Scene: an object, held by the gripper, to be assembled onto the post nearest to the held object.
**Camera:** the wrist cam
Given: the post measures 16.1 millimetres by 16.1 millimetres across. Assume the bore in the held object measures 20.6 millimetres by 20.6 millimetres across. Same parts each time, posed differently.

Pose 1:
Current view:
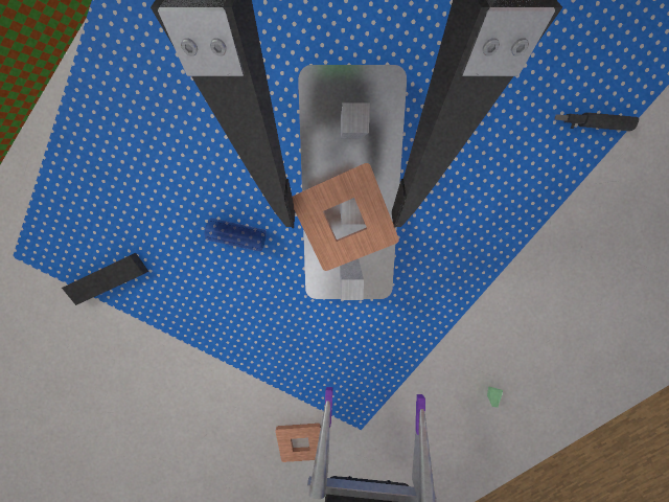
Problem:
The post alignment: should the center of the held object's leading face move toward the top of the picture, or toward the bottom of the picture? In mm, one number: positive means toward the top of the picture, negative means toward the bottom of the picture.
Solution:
2.1

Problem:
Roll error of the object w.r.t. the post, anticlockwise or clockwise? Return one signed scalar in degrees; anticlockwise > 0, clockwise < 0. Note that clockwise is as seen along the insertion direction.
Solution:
24

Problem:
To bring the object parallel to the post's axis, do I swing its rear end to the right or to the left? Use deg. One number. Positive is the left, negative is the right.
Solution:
-3

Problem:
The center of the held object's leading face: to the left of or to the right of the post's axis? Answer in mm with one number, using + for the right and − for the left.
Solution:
-6.1

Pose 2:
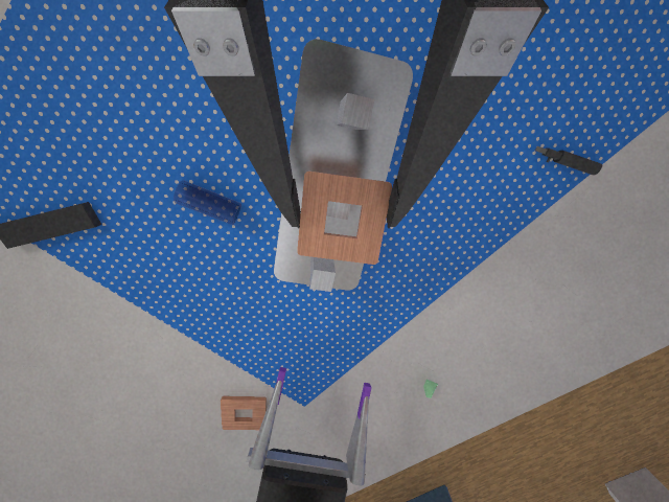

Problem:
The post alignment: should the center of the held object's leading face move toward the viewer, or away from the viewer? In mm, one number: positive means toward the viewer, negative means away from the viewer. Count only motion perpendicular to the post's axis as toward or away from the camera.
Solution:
5.6

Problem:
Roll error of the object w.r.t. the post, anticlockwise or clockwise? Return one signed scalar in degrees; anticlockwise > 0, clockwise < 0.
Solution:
4

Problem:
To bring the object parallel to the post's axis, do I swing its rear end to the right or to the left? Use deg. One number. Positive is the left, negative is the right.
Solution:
-2

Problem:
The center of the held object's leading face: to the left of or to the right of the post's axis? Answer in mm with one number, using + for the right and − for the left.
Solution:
0.2

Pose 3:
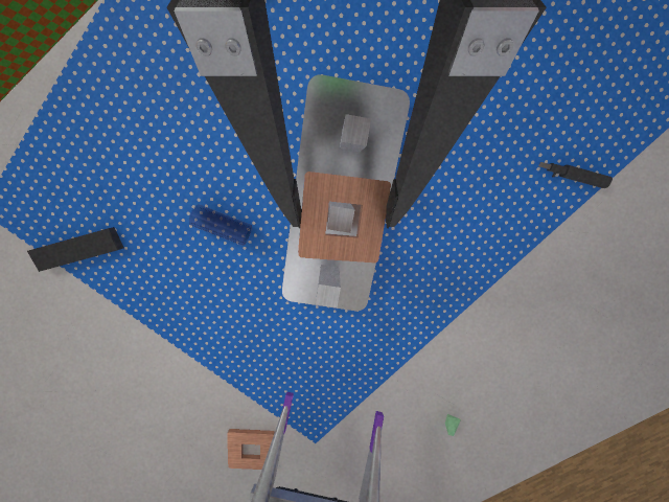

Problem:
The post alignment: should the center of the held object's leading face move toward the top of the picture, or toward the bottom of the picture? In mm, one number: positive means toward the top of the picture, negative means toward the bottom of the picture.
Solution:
-2.7

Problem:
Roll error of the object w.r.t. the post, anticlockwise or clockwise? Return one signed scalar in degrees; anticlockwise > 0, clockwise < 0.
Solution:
3

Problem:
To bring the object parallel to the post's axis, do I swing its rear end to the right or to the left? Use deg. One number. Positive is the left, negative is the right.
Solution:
7

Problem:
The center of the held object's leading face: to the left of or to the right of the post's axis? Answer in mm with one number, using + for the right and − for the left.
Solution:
0.6

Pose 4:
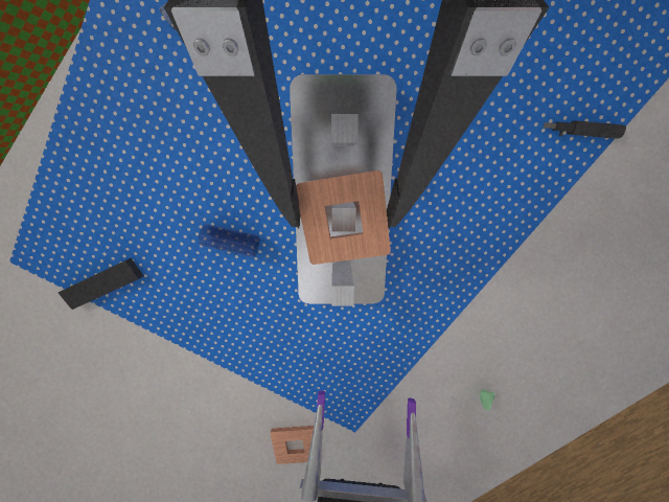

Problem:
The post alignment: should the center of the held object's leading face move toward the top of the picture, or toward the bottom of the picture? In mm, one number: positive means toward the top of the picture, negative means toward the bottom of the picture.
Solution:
-3.5

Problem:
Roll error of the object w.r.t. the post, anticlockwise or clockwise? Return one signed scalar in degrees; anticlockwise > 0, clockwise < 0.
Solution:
9

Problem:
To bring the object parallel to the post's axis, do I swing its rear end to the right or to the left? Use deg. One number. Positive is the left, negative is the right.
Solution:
-3

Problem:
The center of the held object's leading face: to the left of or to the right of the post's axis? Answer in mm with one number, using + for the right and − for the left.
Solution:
0.0

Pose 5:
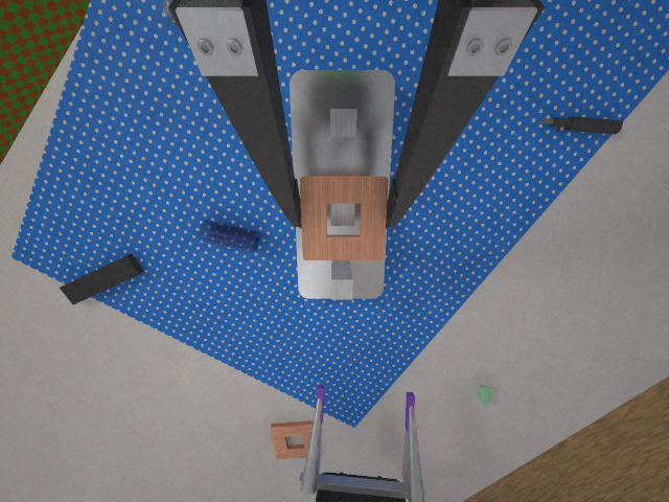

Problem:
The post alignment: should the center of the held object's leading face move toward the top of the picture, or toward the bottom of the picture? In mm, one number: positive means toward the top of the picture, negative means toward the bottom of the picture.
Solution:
0.0

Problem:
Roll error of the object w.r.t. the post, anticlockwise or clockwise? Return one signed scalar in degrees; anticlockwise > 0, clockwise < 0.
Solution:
0

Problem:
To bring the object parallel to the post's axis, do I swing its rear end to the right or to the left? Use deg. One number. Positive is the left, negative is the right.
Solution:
0

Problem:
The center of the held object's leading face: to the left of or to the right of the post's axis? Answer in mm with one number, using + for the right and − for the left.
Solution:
0.0

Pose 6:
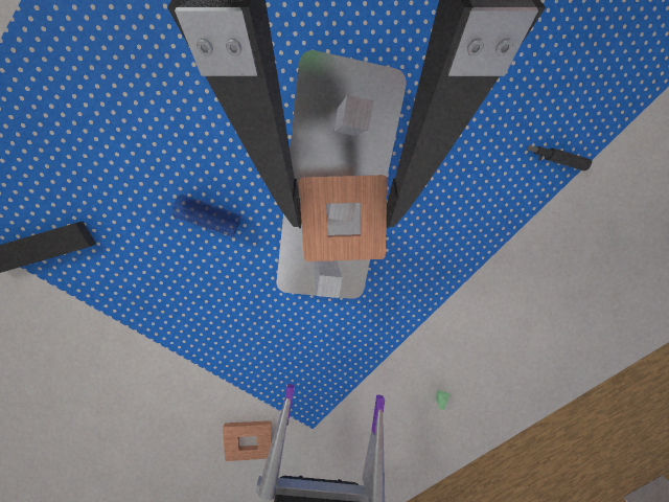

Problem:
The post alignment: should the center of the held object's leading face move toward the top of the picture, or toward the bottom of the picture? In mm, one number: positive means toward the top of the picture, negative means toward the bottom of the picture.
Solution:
5.2

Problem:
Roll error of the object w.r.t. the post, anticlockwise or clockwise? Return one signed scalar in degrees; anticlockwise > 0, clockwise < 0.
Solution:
11

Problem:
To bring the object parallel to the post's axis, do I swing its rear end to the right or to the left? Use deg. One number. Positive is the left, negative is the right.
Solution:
-6

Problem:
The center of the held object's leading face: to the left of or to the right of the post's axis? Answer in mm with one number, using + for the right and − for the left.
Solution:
-0.5

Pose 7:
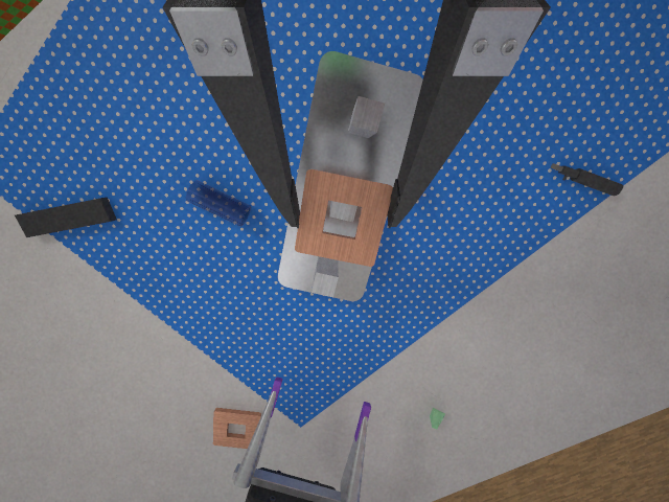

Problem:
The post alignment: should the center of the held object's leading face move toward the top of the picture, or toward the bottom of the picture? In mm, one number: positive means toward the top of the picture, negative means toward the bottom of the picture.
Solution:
5.4

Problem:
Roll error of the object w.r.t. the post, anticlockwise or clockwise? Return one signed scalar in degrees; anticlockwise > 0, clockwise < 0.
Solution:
3

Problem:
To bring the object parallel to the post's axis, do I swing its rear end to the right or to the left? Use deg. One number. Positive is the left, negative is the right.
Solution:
-3

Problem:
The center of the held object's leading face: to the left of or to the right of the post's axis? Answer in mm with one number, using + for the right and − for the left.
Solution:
-1.6

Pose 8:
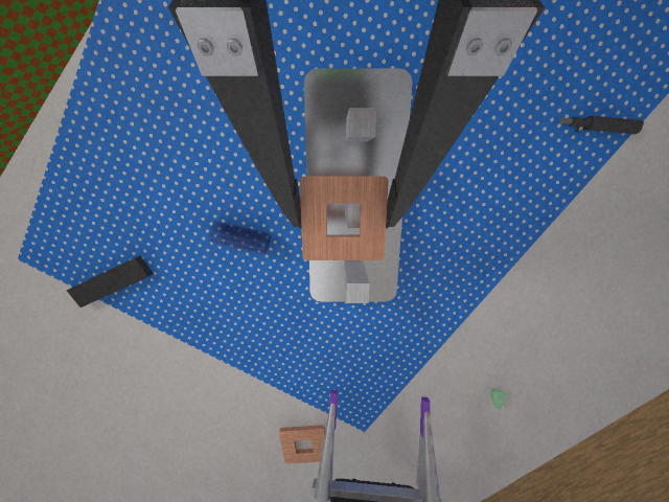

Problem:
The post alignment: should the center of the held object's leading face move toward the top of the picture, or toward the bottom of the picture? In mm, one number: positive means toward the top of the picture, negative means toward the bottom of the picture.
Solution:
-0.3

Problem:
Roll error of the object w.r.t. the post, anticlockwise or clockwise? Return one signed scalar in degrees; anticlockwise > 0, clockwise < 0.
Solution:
0

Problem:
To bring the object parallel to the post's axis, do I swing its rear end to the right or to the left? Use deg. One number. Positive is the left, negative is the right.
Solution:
0

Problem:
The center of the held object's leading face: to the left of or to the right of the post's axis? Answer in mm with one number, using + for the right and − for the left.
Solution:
-11.3
